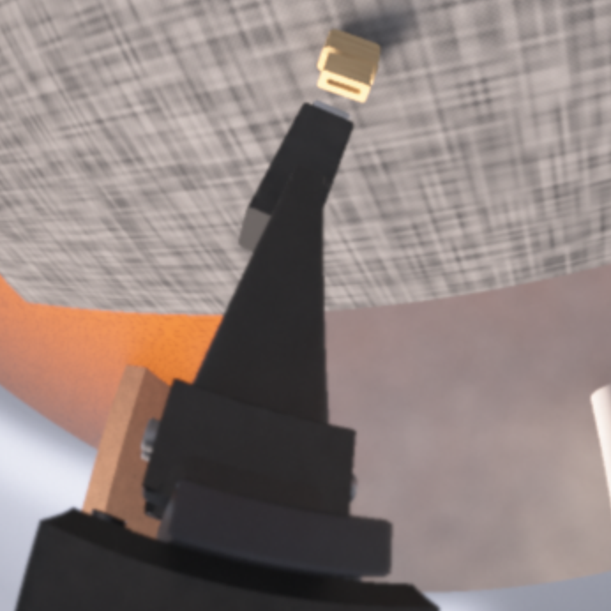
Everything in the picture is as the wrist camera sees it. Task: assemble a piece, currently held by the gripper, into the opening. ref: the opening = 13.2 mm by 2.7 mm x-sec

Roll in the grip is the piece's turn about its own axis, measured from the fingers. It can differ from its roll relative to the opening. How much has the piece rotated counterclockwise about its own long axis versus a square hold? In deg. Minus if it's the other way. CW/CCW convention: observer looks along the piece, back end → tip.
3
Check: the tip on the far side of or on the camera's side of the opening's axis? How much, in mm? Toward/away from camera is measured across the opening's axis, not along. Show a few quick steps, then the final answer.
Tip at [332, 109], opening at [343, 86]
Gap along the axis ≈ 19.6 mm
Pushed straight in, it lands at [339, 75]
Its miss has a component of 9.5 px towards the camera
Scale that way ≈ 2.35 px/mm
Offset = 9.5 / 2.35 = 4.0 mm
Answer: camera's side, 4.0 mm
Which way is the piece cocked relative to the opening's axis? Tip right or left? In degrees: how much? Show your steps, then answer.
Tip at [332, 109]
20 mm back along its center line: [314, 147]
If it were straight, that would be at [322, 150]
The difference has a component of 8.6 px left
At about 3.48 px/mm, that's 8.6 / 3.48 = 2.5 mm
Its back end leans asin(2.5 / 20) = 7° that way, so its tip points right
Answer: right, 7 deg
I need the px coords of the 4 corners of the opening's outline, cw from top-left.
[327, 77], [362, 89], [359, 95], [325, 83]
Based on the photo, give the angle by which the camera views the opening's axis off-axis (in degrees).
35 deg
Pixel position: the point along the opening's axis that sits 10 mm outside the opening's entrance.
[340, 102]
